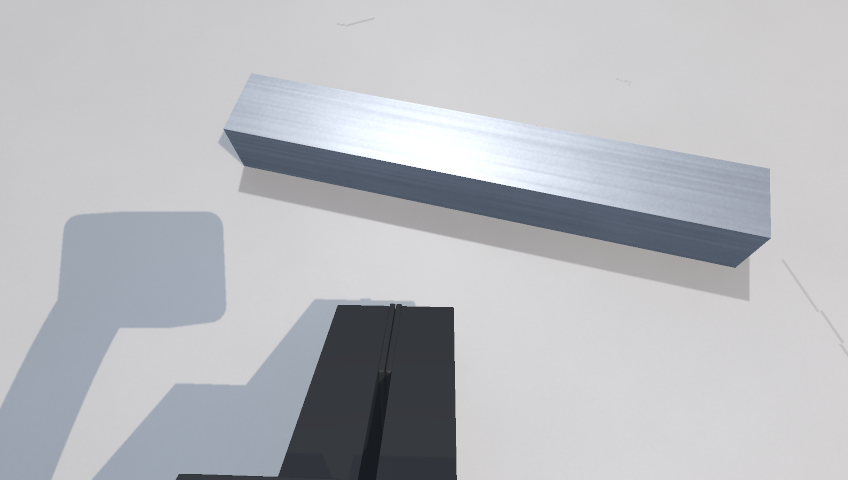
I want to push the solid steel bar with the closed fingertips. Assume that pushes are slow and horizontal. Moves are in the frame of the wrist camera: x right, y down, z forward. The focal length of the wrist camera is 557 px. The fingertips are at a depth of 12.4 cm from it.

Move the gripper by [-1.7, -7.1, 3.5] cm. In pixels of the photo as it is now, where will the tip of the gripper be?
[345, 75]

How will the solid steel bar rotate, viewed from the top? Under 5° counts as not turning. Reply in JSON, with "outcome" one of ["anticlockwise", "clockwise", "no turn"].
{"outcome": "clockwise"}

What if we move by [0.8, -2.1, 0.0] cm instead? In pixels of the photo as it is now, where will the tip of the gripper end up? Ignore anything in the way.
[434, 253]

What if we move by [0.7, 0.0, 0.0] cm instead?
[428, 345]
